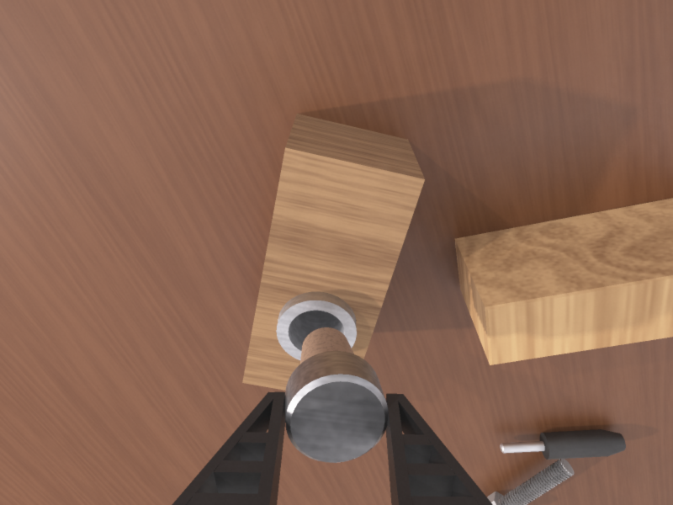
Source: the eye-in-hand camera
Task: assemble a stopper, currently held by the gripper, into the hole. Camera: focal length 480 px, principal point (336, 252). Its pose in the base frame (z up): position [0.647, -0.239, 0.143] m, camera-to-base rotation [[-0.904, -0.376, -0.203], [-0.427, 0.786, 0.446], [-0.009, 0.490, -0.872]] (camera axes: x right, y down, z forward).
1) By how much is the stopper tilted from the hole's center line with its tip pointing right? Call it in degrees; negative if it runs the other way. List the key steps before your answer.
Tip at (325, 348)
30 mm back along its center line: (337, 421)
If it were straight, that would be at (321, 445)
The difference has a component of 14.7 px right
At about 4.88 px/mm, that's 14.7 / 4.88 = 3.0 mm
Its back end leans asin(3.0 / 30) = 6° that way, so its tip points left
So: -6
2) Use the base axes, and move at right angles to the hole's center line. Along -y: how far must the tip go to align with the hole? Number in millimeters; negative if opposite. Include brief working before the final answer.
Move right ≈ -2.7 mm, along [-0.93, -0.37, 0.00]
Move farther from the camera ≈ 1.4 mm, along [-0.37, 0.93, 0.00]
y: -2.7 × -0.37 + 1.4 × 0.93 = 2.3 mm
So: -2.3
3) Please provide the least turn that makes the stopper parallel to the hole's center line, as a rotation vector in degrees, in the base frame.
[-14, 1, 0]
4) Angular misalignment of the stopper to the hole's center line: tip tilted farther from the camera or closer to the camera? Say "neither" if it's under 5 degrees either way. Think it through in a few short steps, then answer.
If it were straight, the stopper would be seen about 41° from end-on
It's seen about 29° from end-on
Its back end leans 41 - 29 = 12° closer to the camera, so its tip points farther from the camera
So: farther
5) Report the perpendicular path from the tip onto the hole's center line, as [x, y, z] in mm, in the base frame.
[2.0, 2.3, 0.0]
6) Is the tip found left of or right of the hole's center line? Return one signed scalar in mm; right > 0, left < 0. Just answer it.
+2.7
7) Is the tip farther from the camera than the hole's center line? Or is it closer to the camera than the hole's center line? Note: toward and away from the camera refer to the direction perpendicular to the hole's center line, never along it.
closer
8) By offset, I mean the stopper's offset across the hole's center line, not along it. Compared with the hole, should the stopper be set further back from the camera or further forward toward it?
Further back
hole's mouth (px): (316, 333)
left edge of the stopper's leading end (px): (301, 348)
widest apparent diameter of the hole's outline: 56 px
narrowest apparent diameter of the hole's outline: 44 px
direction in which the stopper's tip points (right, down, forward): [-0.10, -0.30, 0.95]
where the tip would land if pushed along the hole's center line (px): (326, 329)
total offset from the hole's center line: 3.0 mm
